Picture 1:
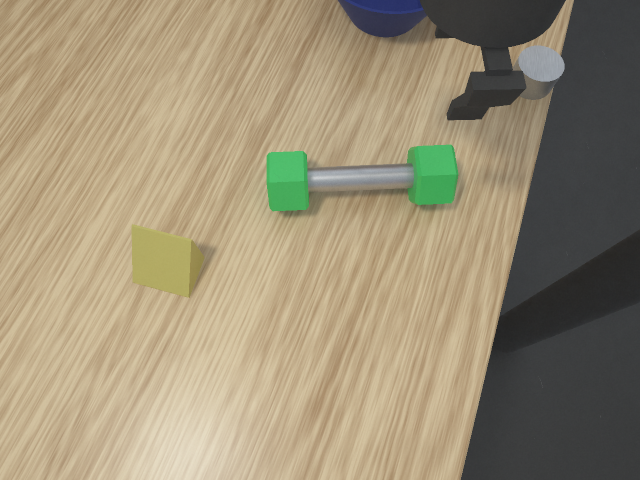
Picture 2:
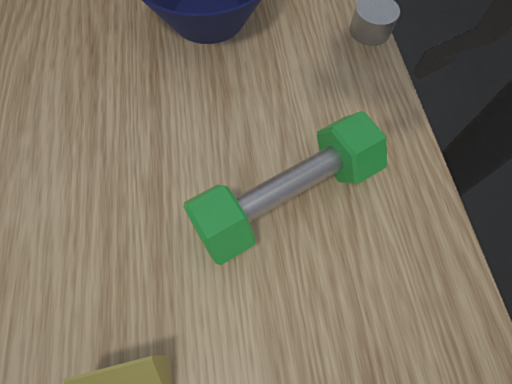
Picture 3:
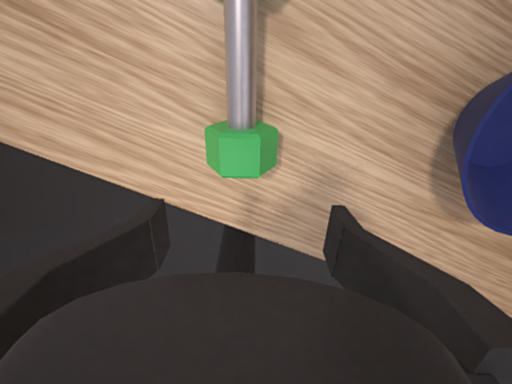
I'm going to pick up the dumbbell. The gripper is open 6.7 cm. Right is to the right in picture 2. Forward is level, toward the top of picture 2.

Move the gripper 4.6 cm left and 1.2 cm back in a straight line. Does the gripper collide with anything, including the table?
No.
